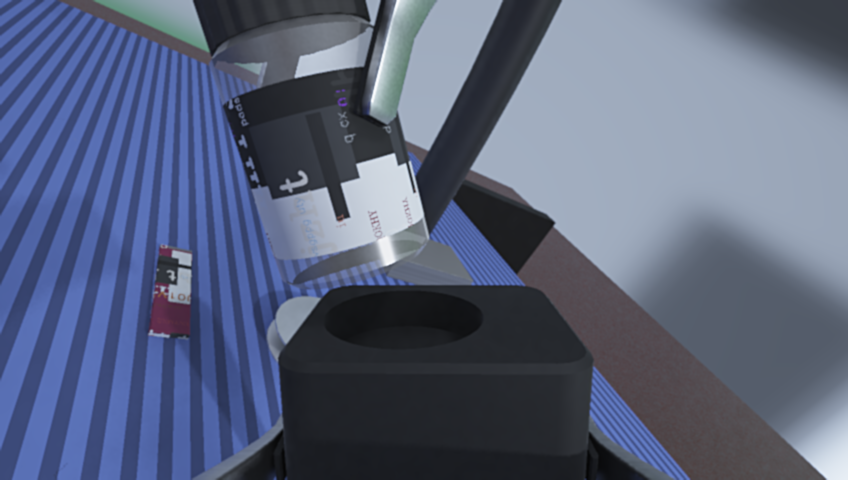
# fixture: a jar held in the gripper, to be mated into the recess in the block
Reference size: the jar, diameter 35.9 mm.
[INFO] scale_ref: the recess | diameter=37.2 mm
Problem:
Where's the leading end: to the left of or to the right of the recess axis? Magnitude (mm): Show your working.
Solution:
Leading end at [358, 262], recess at [404, 314]
Gap along the axis ≈ 11.7 mm
Pushed straight in, it lands at [360, 308]
Its miss has a component of 43.6 px to the left
Scale that way ≈ 4.18 px/mm
Offset = 43.6 / 4.18 = 10.4 mm
=> left, 10.4 mm

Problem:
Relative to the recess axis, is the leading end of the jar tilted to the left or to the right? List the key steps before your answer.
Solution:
Leading end at [358, 262]
50 mm back along its center line: [295, 44]
If it were straight, that would be at [350, 39]
The difference has a component of 55.3 px to the left
At about 4.71 px/mm, that's 55.3 / 4.71 = 11.7 mm
Its back end leans asin(11.7 / 50) = 14° that way, so its leading end points to the right
=> right

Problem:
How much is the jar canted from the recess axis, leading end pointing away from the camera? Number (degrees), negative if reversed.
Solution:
1

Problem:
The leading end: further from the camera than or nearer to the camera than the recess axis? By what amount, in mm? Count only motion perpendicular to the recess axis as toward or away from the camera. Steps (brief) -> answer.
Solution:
Leading end at [358, 262], recess at [404, 314]
Gap along the axis ≈ 11.7 mm
Pushed straight in, it lands at [360, 308]
Its miss has a component of 8.4 px further from the camera
Scale that way ≈ 1.47 px/mm
Offset = 8.4 / 1.47 = 5.7 mm
=> further, 5.7 mm
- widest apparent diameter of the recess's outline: 160 px
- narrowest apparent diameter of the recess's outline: 59 px
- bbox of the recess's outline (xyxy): [323, 290, 483, 349]
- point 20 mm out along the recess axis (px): [402, 231]
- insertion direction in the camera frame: [0.01, 0.98, 0.20]
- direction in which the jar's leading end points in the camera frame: [0.24, 0.94, 0.23]
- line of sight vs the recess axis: 69°
